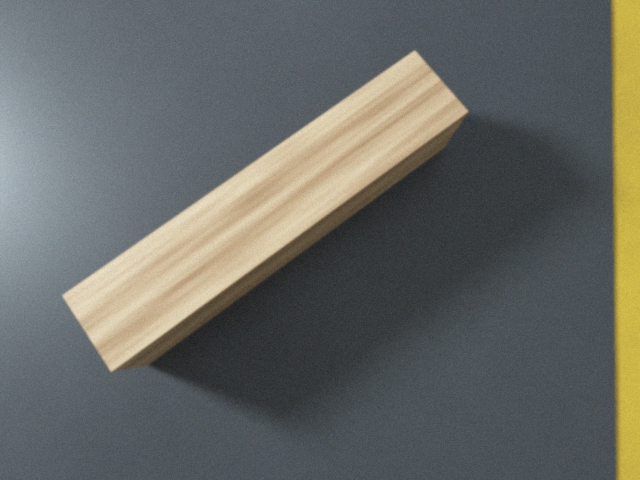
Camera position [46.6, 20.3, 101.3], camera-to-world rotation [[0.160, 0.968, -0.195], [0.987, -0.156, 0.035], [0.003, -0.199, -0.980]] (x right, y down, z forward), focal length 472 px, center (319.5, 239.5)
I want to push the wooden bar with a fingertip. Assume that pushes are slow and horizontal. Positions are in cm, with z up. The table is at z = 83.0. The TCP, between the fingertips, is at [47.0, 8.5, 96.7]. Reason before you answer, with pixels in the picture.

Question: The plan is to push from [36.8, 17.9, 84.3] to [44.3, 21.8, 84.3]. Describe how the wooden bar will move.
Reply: Center of mass: [277, 211]
Path: [217, 94] to [348, 265]
Looking along the push, its line passes 0.9 cm left of the center of mass.
Pushing on the left turns it clockwise.
Answer: It slides, and turns clockwise by about 35° (seen from above).
